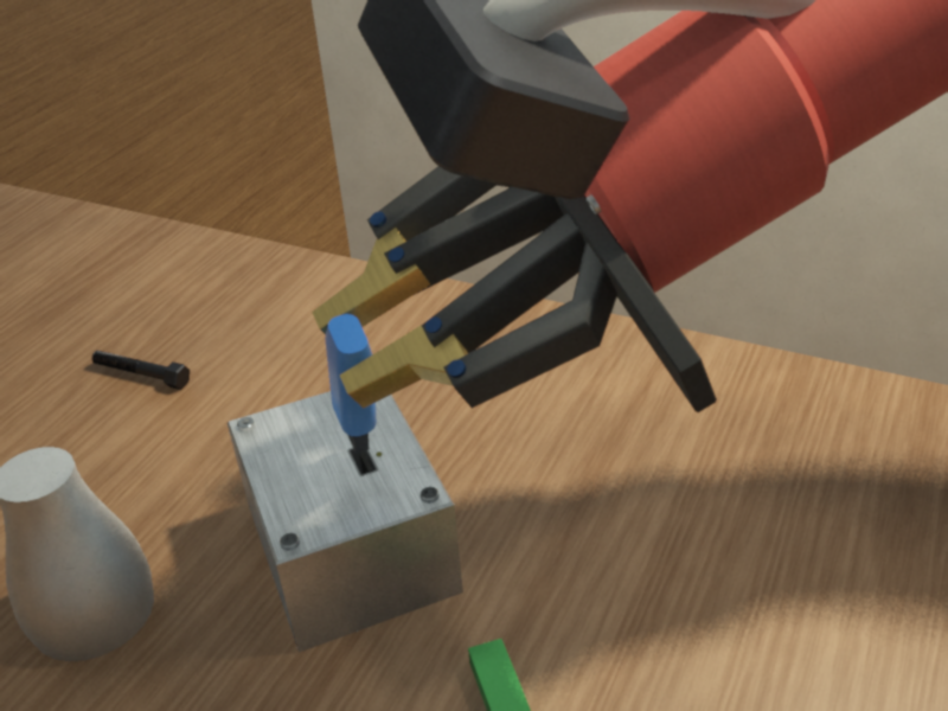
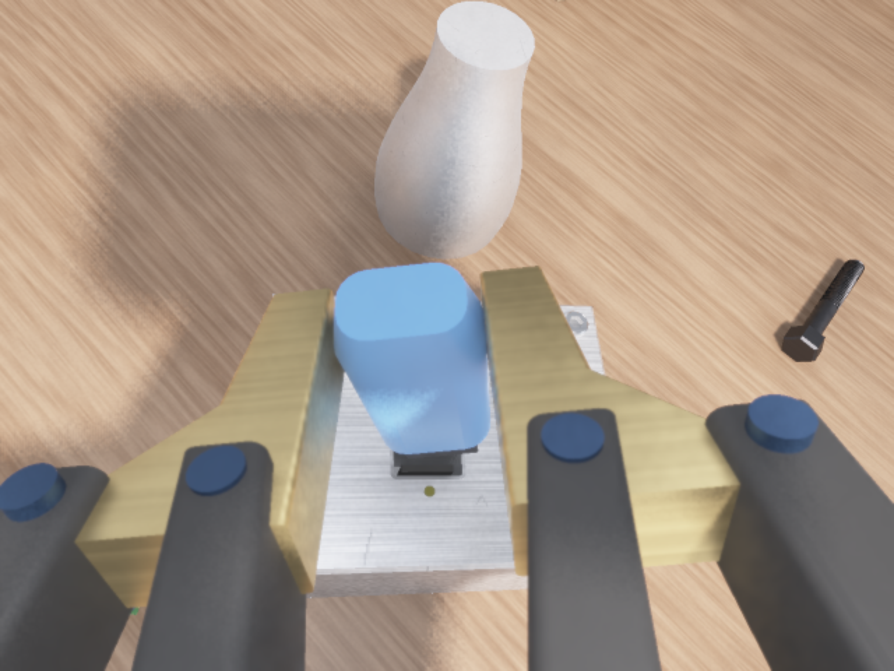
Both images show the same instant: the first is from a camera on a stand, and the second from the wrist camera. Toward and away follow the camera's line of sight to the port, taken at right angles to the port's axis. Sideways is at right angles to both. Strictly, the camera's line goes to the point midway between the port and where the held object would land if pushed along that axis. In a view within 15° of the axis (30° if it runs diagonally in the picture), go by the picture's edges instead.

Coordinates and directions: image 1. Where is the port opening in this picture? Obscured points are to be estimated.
(362, 460)

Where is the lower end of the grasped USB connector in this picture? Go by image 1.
(356, 436)

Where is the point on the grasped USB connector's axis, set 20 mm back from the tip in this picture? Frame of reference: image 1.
(352, 397)

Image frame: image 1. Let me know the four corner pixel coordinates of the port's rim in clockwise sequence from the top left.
(348, 450), (364, 445), (376, 470), (361, 475)

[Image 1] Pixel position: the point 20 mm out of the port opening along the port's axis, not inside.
(354, 410)

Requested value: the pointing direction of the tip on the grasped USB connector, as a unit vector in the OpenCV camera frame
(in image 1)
[-0.04, 0.63, 0.78]

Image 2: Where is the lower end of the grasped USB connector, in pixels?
(441, 443)

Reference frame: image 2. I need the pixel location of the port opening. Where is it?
(428, 462)

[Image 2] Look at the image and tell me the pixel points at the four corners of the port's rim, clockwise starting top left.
(393, 448), (460, 448), (462, 475), (393, 476)

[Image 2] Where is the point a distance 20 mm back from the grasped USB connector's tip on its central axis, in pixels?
(429, 401)

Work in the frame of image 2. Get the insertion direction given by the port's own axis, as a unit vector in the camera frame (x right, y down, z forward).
[-0.17, 0.45, 0.88]

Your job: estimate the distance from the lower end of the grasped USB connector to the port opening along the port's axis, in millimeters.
9.1

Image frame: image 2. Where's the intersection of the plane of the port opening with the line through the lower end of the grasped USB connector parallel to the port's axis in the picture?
(433, 458)

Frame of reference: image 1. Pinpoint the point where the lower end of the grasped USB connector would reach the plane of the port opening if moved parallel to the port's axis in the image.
(359, 458)

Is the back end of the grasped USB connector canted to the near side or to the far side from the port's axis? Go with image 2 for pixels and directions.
Near side

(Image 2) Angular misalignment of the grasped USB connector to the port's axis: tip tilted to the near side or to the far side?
Far side

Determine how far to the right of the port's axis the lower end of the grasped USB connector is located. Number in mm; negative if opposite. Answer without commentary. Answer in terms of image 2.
0.5

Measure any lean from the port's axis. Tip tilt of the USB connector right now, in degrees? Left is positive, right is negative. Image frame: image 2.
-13.0°

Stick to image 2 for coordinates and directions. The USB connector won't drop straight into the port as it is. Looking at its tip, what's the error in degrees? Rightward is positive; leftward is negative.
+13.0°

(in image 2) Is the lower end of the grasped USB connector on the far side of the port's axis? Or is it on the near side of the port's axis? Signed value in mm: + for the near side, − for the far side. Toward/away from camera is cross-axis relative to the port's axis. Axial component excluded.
-1.1

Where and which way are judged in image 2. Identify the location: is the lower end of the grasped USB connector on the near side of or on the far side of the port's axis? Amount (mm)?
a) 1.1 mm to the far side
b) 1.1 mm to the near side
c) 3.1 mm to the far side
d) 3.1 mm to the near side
a

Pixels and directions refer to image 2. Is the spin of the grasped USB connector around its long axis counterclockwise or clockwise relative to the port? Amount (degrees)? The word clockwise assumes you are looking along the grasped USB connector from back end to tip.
0.7° counterclockwise

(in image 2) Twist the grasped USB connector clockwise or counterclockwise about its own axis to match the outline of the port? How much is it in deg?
0.7° clockwise
